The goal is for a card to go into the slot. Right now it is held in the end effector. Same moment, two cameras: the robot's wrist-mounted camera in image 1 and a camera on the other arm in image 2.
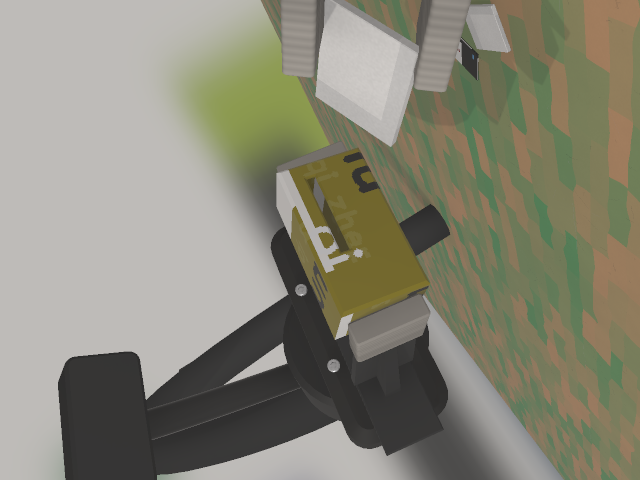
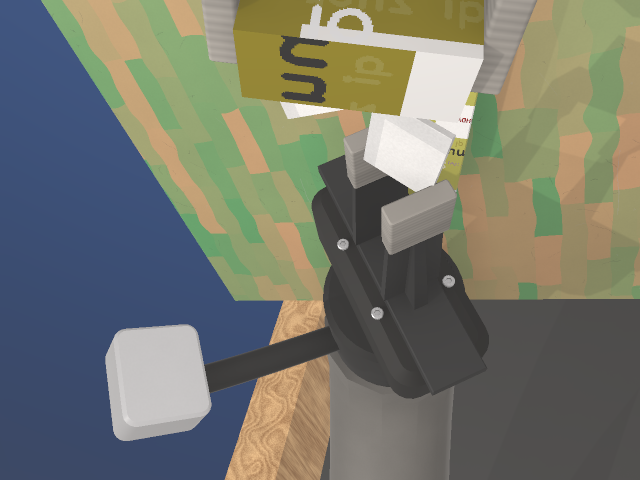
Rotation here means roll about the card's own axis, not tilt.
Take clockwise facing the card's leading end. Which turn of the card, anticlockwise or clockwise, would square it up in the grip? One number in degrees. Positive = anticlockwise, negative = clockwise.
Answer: -31.2
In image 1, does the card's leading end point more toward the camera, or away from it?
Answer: Away
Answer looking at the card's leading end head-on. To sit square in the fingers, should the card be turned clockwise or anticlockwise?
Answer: Clockwise
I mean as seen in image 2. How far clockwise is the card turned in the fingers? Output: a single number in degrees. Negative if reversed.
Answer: -31.2
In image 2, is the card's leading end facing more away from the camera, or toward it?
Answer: Toward
